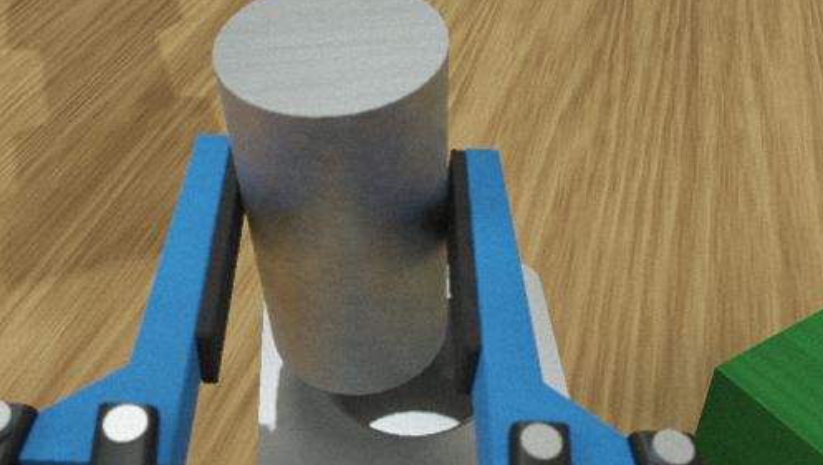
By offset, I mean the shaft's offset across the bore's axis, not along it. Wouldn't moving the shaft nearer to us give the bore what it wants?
Yes
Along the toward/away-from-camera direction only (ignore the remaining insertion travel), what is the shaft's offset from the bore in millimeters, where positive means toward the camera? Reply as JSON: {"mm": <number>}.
{"mm": -1}
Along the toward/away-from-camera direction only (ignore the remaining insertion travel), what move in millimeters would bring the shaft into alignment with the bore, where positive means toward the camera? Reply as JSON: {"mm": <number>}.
{"mm": 1}
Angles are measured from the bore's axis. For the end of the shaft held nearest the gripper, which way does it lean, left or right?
left
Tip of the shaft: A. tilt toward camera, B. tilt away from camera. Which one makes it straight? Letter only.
A
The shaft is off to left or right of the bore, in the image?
Left
